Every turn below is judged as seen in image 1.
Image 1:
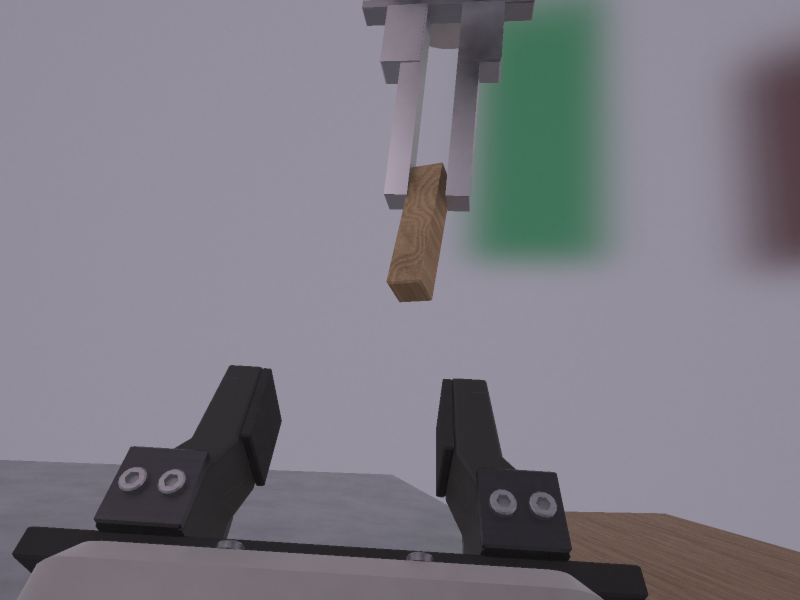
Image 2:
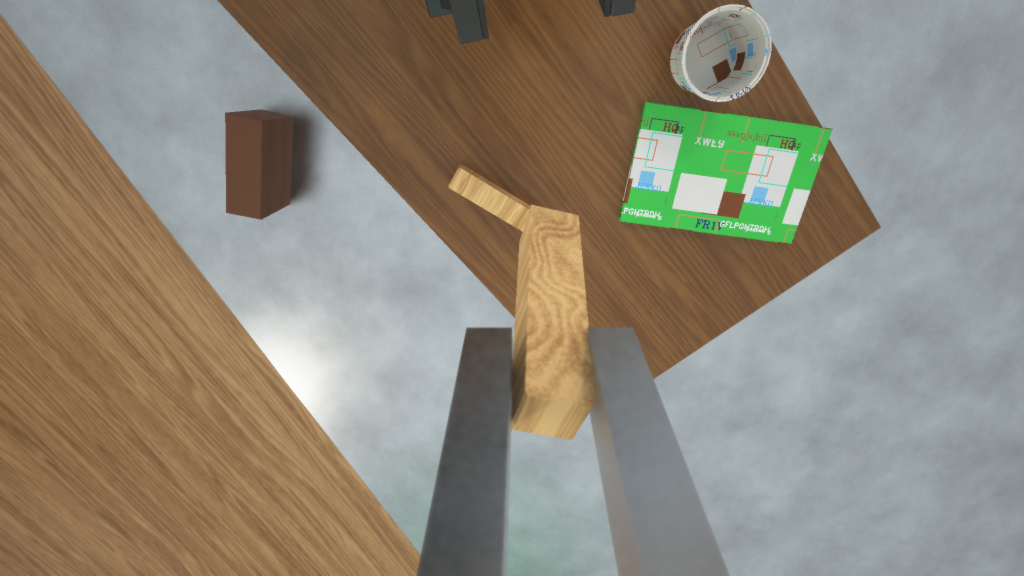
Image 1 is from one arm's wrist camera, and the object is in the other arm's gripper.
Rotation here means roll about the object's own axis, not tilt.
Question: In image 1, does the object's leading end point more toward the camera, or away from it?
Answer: toward

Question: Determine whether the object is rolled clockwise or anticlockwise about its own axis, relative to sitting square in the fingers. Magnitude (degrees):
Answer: 14 degrees anticlockwise
